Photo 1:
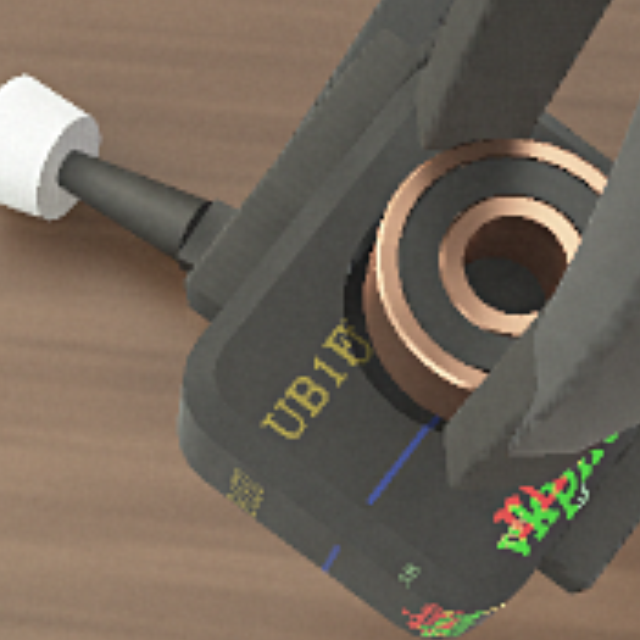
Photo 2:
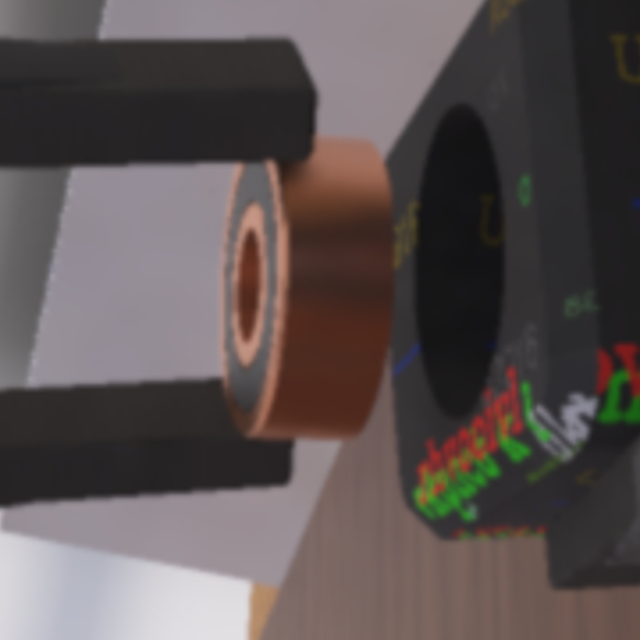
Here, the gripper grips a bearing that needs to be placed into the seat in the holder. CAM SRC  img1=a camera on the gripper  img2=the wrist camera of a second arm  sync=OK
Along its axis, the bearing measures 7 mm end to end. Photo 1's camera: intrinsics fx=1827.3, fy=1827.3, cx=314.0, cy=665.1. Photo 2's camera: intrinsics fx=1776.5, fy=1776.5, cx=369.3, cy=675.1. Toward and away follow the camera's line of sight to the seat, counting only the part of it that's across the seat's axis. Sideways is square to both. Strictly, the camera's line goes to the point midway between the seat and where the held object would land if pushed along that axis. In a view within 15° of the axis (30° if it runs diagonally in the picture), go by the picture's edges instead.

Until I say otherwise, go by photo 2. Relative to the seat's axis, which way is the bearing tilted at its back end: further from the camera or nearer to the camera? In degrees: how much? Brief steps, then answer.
If it were straight, the bearing would be seen about 76° from end-on
It's seen about 75° from end-on
Its back end leans 76 - 75 = 1° nearer to the camera, so its leading end points further from the camera
So: Nearer, 1°
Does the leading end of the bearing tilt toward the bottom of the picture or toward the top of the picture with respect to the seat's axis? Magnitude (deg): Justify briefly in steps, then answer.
Leading end at (352, 292)
10 mm back along its center line: (212, 283)
If it were straight, that would be at (211, 292)
The difference has a component of 8.4 px toward the top of the picture
At about 14.84 px/mm, that's 8.4 / 14.84 = 0.6 mm
Its back end leans asin(0.6 / 10) = 3° that way, so its leading end points toward the bottom of the picture
So: Down, 3°
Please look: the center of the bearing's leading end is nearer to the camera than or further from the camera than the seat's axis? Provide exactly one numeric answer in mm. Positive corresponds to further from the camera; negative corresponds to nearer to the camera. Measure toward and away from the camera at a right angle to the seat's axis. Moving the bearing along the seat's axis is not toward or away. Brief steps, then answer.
Photo 2: leading end at (352, 292), seat at (455, 264)
Photo 1: leading end at (496, 304), seat at (475, 309)
Let g be the gap along the axis, d the offset away from photo 2's camera, and s the offset downward in photo 2
s ≈ 1.9 mm
In photo 2 it looks 7.2 mm out along the axis: 0.96 g + 0.3 d = 7.2
In photo 1 it looks 1.1 mm out along the axis: 0.38 g - 0.84 d - 0.4 s = 1.1
Solving: g = 7.2 mm, d = 1.0 mm
So: +1.0
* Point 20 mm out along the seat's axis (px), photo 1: (530, 215)
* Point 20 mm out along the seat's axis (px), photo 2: (173, 263)
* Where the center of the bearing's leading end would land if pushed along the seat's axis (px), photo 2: (451, 292)
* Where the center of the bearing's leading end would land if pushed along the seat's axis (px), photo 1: (478, 334)
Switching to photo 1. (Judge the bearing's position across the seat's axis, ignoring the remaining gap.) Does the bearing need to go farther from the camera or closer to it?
Farther from the camera, by 1.7 mm.
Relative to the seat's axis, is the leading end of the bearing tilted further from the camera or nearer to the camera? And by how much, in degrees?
Nearer, 3°
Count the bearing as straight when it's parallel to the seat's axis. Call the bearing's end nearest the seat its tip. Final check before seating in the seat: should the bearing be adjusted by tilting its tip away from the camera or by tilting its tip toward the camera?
It should be adjusted by tilting its tip 3° away from the camera.
